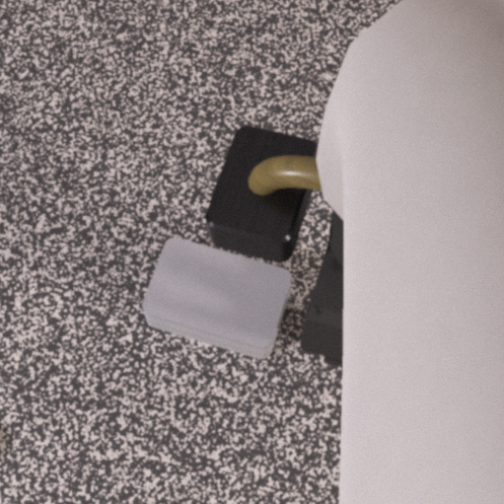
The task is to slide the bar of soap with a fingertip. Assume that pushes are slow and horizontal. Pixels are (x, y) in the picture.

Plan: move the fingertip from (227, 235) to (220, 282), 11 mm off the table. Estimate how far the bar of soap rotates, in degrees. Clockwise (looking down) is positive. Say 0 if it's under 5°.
0
